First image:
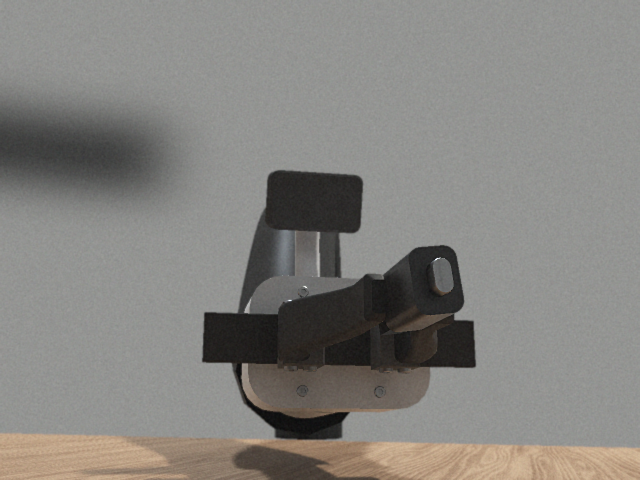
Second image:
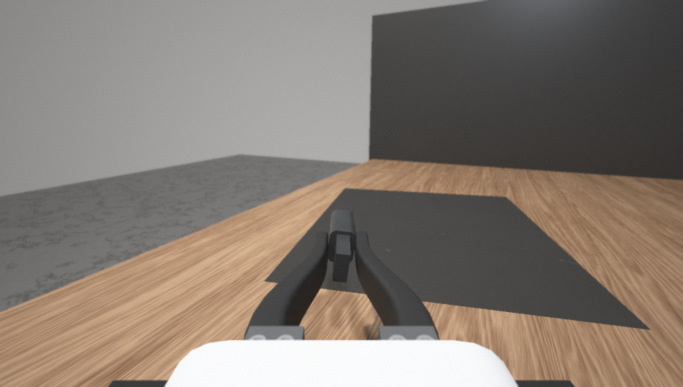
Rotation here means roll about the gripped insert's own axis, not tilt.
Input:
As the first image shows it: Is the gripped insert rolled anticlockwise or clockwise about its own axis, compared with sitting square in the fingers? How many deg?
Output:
7° anticlockwise
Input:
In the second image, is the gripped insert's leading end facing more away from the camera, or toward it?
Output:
away
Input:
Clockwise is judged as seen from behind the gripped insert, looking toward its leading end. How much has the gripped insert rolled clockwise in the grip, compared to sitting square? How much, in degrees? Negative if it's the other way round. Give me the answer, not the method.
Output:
7
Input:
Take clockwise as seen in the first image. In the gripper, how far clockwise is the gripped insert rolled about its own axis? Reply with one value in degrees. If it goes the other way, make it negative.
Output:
-7
